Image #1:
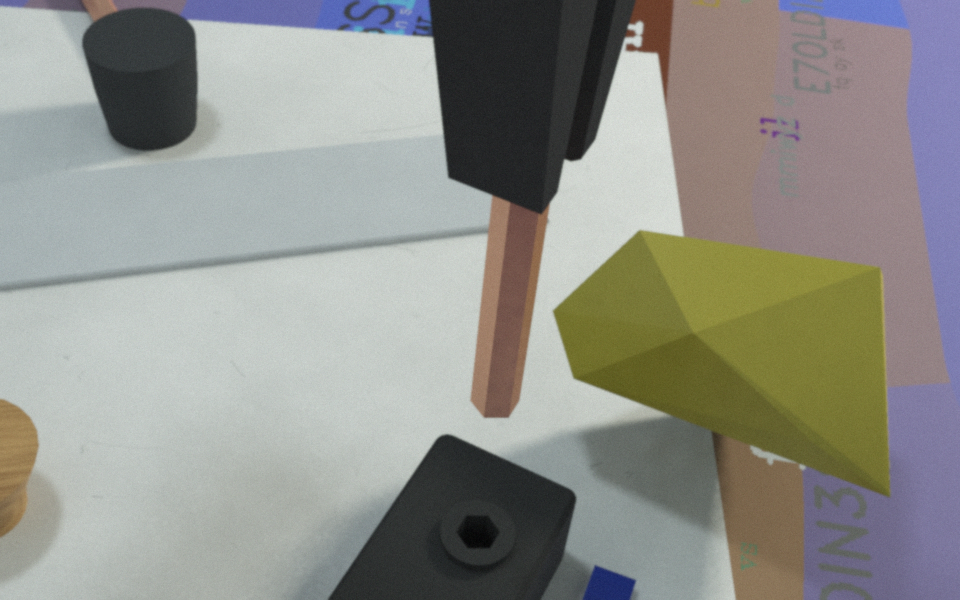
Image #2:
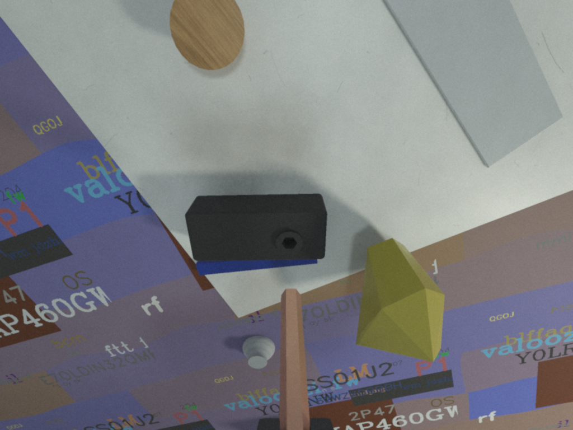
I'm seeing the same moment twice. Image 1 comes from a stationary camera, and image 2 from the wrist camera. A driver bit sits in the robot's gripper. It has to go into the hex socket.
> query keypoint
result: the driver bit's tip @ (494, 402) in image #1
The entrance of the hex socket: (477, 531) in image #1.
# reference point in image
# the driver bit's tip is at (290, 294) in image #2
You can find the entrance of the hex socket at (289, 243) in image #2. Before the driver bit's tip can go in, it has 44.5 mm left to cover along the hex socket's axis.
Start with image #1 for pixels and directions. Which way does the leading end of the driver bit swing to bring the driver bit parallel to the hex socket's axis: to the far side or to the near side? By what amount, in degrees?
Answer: Near side, 0.1°
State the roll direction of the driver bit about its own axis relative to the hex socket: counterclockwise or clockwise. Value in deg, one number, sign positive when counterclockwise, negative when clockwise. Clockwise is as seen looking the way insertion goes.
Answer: 0.0
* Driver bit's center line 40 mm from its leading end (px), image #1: (514, 250)
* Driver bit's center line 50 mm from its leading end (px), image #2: (293, 402)
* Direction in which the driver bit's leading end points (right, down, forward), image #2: [0.01, -0.46, 0.89]
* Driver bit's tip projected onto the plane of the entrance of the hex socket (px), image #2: (289, 243)
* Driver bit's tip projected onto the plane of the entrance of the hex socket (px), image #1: (477, 531)
